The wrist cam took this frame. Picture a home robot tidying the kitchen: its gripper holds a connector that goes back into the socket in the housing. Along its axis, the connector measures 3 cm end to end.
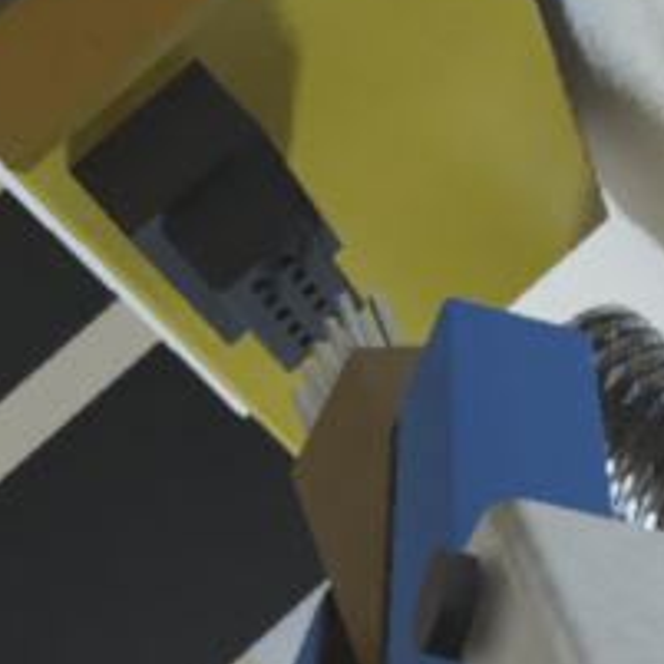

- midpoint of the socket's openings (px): [297, 302]
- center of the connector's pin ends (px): [334, 344]
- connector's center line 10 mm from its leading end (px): [378, 457]
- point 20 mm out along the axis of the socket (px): [472, 492]
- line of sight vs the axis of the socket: 60°
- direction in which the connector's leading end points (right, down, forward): [-0.34, -0.79, 0.51]
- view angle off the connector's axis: 55°
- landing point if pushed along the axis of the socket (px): [296, 302]
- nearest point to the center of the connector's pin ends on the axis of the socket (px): [335, 343]
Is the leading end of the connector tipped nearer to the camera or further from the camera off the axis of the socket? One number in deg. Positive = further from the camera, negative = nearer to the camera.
8
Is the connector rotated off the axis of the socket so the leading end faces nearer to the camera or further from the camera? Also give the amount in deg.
further, 8°
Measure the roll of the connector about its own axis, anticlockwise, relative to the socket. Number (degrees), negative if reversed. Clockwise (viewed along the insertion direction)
-41
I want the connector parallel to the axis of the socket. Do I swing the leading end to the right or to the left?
left
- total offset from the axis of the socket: 0.1 mm
